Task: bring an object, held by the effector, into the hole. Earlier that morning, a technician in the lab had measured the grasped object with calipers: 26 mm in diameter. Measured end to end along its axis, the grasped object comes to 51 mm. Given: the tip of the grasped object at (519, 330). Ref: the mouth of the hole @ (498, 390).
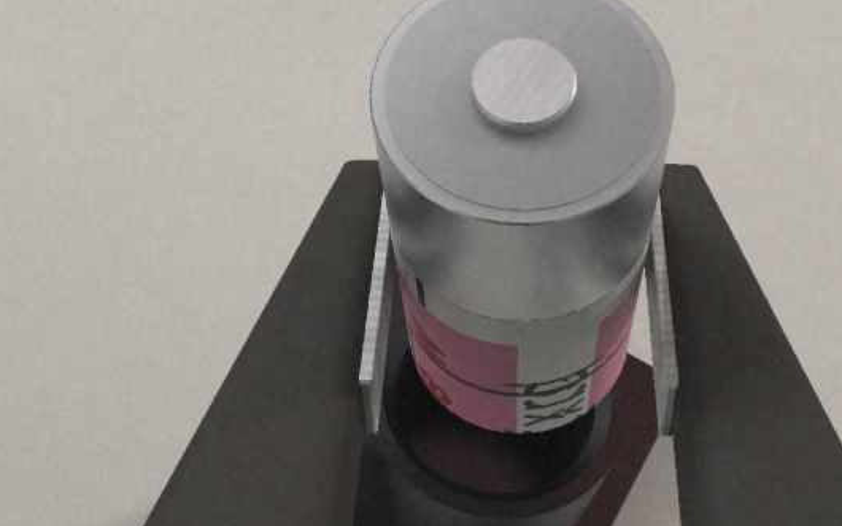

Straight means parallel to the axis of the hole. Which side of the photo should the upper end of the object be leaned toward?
The right.
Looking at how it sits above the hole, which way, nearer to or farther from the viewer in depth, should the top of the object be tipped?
Away from the viewer
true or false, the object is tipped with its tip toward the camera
false
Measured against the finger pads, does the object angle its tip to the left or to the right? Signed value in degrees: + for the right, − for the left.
0
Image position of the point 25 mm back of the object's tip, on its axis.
(520, 230)
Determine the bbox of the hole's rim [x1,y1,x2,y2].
[396, 302, 598, 486]
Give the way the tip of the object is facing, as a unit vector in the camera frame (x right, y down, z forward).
[-0.01, 0.46, 0.89]
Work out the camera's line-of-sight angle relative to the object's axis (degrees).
24
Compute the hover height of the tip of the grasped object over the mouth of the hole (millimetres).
15.9
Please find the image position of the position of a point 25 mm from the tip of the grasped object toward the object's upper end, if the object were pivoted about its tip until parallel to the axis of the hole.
(563, 212)
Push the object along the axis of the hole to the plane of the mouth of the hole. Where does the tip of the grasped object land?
(497, 390)
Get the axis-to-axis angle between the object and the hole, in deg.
11
